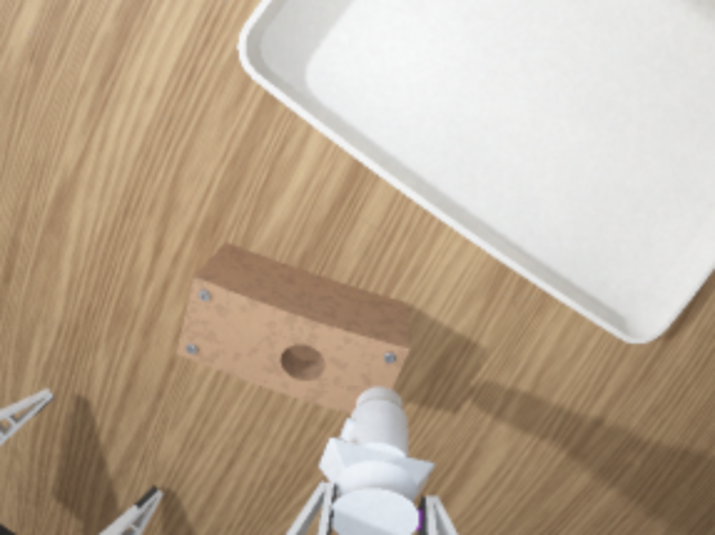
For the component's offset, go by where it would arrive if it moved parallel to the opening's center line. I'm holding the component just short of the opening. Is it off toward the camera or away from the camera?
It's off away from the camera.
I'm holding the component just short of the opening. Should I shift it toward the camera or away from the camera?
I should shift it toward the camera.
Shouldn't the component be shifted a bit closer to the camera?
Yes
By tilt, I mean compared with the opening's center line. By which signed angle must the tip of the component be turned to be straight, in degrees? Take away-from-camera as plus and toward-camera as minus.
-5°
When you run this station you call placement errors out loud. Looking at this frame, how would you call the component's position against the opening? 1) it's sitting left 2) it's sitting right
2
